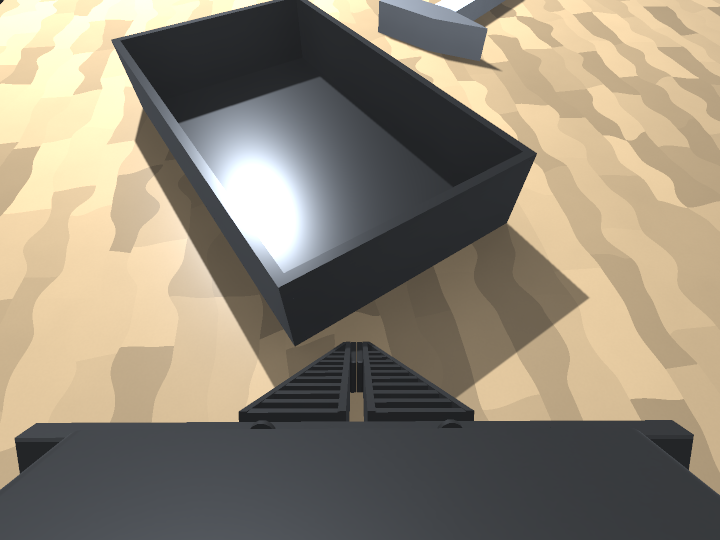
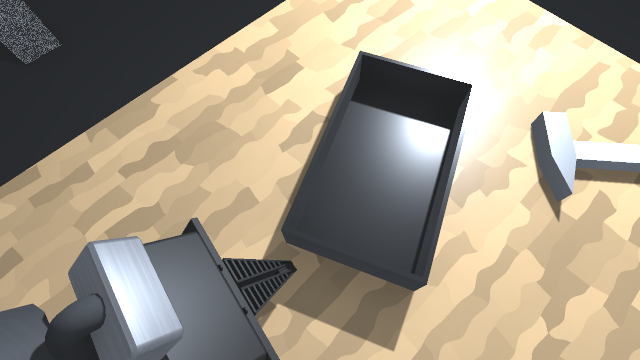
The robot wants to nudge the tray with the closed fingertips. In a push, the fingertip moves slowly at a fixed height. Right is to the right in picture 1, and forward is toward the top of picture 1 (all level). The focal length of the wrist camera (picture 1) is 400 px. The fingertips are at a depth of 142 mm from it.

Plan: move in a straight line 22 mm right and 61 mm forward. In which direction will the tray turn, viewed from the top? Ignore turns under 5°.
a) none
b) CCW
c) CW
b

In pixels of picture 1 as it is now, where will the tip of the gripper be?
(406, 228)
